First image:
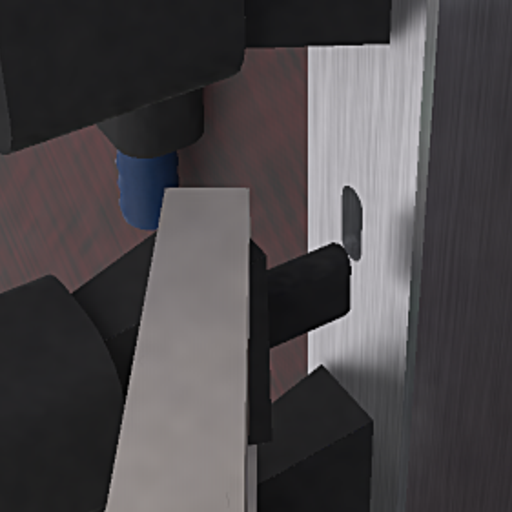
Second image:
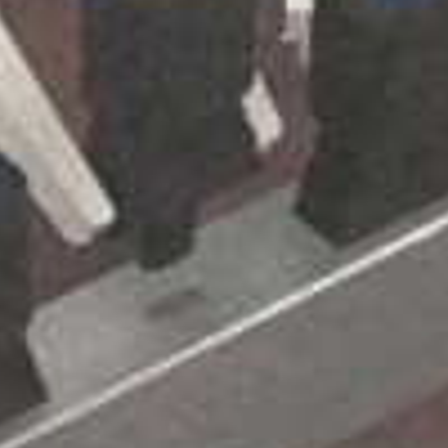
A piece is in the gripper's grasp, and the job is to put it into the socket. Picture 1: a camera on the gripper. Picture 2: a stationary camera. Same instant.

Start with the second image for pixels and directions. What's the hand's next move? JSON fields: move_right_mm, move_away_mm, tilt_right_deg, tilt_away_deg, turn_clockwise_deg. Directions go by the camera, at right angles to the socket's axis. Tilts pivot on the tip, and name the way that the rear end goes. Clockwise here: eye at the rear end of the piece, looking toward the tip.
{"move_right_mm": 1.0, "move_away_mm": -4.6, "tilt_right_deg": 0, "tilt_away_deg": 0, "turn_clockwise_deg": 0}
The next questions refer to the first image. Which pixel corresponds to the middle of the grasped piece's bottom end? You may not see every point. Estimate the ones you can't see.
(341, 278)
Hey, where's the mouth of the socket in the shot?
(351, 224)
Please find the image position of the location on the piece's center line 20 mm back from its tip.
(158, 357)
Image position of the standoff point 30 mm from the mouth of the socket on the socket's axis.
(74, 336)
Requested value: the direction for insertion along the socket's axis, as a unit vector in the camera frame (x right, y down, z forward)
[0.84, -0.35, 0.40]
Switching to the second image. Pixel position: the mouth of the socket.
(174, 303)
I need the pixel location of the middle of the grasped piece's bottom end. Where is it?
(166, 256)
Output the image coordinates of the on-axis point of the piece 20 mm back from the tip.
(167, 131)
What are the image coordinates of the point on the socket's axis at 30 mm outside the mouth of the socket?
(174, 115)
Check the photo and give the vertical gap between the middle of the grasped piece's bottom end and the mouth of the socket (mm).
4.0
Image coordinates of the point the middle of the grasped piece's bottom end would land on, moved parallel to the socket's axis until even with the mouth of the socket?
(166, 280)
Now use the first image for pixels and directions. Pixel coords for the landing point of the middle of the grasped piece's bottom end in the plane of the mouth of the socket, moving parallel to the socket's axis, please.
(375, 264)
